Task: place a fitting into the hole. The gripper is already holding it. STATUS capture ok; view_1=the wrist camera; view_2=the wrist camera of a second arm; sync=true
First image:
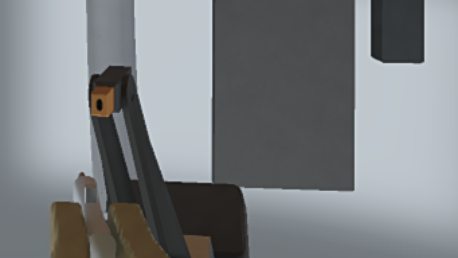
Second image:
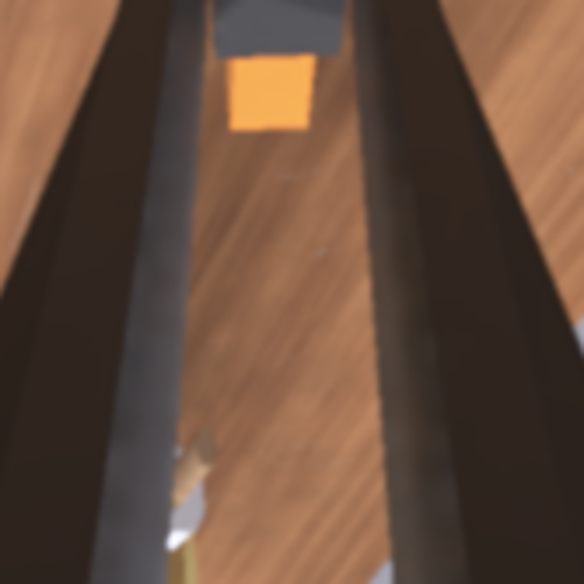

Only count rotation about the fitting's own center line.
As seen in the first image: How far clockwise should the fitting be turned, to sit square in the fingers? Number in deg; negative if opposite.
2
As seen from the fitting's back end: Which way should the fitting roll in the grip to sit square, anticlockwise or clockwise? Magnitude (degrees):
clockwise, 2°
